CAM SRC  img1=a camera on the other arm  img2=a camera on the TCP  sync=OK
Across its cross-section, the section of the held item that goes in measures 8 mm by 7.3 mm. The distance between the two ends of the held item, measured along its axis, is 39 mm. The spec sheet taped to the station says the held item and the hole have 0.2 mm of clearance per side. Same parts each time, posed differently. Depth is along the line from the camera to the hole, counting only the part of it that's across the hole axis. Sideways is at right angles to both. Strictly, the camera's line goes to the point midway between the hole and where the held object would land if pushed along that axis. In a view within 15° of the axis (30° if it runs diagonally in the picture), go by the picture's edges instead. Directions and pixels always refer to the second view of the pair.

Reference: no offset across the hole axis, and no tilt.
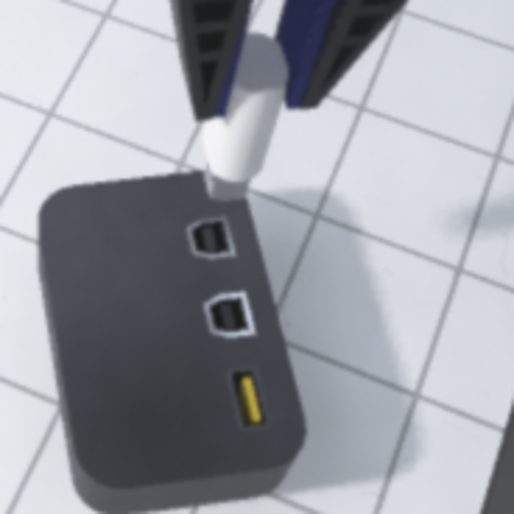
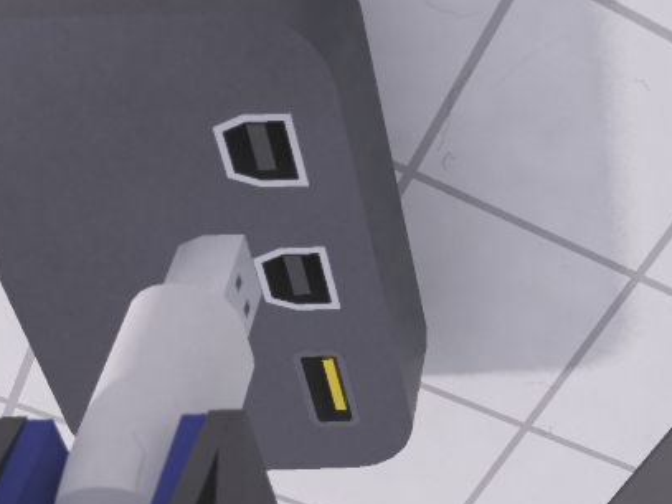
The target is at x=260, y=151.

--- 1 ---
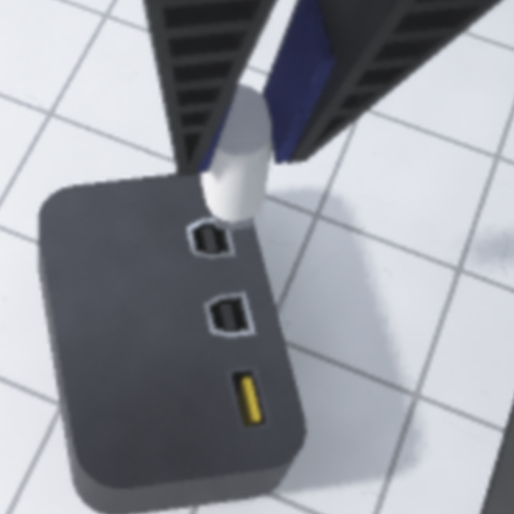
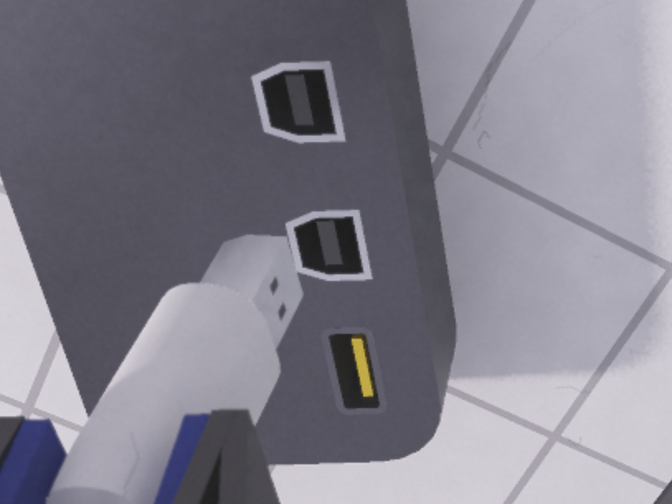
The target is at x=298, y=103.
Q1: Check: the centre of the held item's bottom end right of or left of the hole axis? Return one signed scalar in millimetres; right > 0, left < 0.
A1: 3.7
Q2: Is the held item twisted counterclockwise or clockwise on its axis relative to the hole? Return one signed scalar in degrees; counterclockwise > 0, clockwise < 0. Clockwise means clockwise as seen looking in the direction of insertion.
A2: 0
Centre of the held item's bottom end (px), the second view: x=263, y=263
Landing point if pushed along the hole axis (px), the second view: x=306, y=162

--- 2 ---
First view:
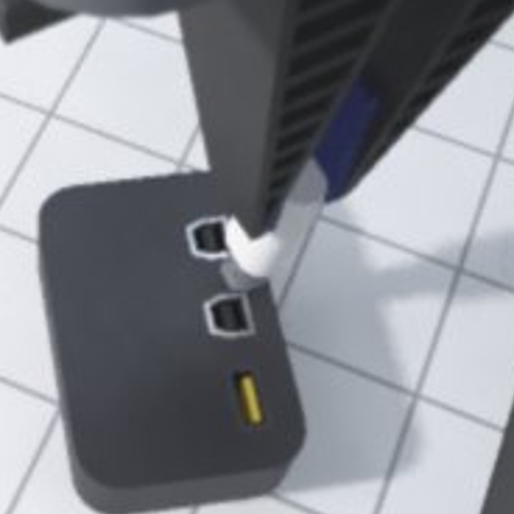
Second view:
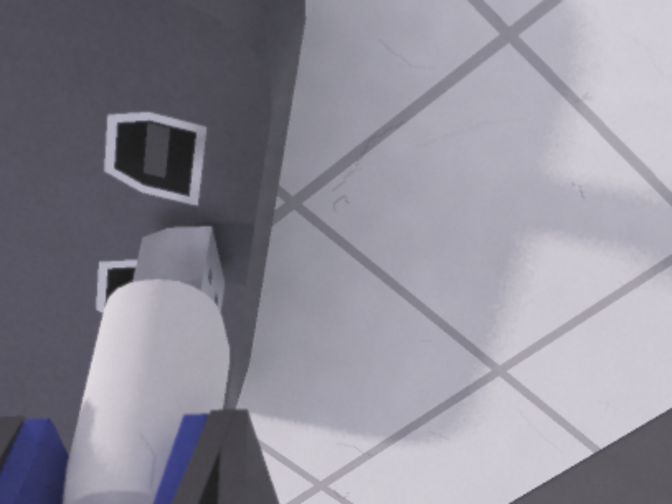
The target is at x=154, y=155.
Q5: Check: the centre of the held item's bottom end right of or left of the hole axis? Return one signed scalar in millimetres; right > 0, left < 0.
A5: 6.4
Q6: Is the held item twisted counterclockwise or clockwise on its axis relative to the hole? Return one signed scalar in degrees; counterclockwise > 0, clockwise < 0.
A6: 15
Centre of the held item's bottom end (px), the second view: x=183, y=255
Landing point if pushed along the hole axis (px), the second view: x=187, y=246
